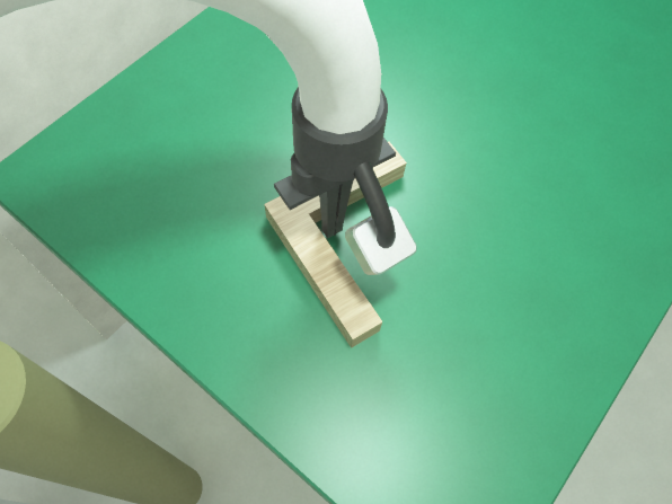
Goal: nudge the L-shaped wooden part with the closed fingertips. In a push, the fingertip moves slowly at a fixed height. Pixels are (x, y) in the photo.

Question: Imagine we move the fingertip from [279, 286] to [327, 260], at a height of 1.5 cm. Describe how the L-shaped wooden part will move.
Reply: It slides, and turns counterclockwise by about 10° (seen from above).
